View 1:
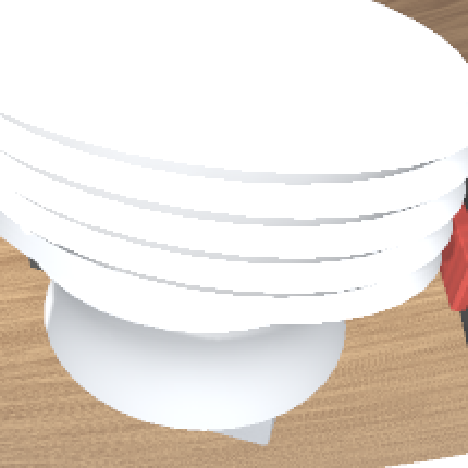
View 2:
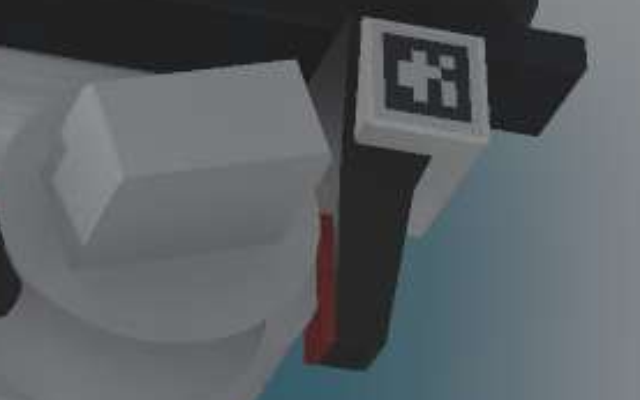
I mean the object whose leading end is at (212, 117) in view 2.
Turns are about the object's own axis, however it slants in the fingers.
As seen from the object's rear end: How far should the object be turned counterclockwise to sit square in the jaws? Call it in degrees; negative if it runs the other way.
18
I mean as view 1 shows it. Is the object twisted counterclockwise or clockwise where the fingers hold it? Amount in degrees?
clockwise, 18°
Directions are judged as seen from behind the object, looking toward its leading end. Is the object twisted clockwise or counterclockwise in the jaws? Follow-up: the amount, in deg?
clockwise, 18°
